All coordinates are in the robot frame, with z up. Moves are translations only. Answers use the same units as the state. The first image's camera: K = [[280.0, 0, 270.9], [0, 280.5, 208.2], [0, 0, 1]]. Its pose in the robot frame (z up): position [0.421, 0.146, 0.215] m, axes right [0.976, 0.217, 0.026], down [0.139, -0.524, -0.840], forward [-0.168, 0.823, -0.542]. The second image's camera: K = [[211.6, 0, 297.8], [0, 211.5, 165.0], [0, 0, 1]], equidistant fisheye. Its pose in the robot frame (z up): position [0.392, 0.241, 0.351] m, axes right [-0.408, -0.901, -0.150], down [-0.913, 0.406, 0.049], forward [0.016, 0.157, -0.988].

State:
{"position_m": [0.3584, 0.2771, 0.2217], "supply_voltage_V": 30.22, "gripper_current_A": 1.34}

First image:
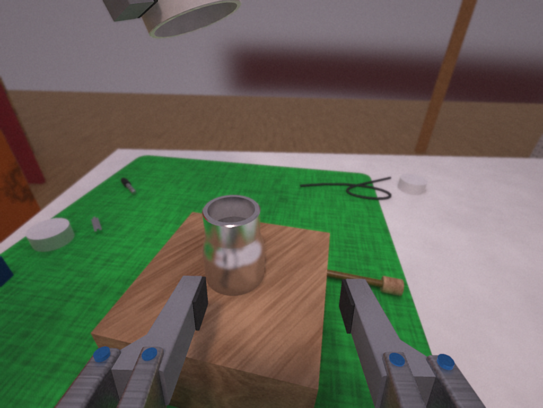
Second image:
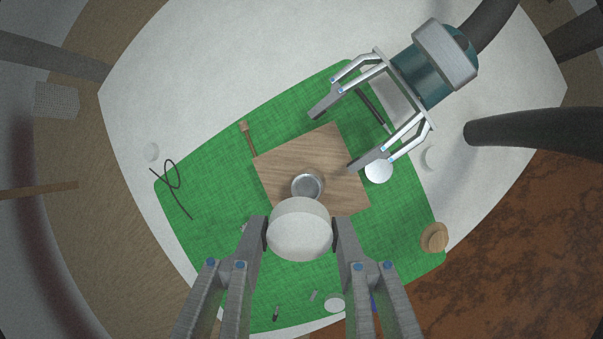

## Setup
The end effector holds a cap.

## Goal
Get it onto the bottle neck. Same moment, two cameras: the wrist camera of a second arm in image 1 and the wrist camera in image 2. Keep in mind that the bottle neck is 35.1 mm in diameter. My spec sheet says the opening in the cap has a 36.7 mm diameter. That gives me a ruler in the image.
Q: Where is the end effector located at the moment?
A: [0.3584, 0.2771, 0.2217]
